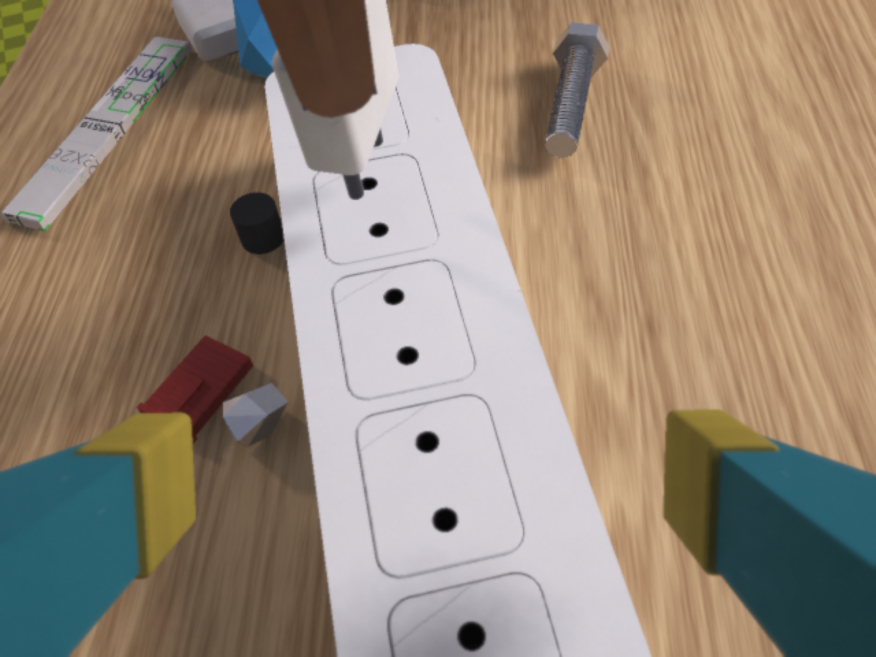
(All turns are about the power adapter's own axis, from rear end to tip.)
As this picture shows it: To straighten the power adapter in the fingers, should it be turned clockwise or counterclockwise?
counterclockwise
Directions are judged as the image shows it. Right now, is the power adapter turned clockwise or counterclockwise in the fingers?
clockwise
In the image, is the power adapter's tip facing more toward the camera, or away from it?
away
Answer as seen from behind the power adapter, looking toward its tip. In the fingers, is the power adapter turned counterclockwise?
no
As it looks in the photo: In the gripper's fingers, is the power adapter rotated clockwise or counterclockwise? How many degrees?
clockwise, 26 degrees
